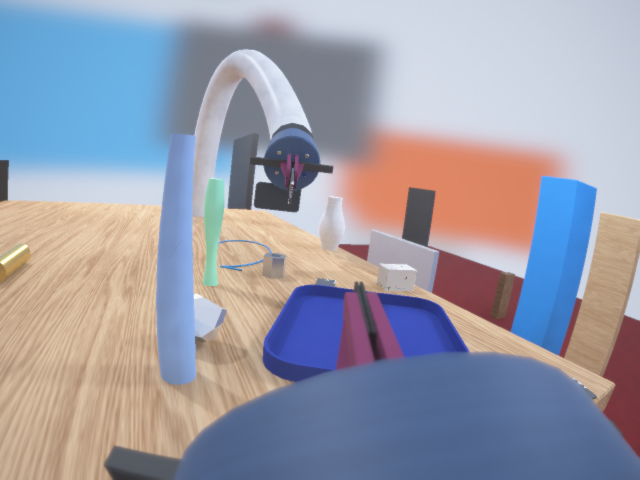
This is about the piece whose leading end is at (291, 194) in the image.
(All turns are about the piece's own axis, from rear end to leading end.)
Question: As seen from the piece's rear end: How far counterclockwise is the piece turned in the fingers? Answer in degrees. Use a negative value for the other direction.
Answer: 1
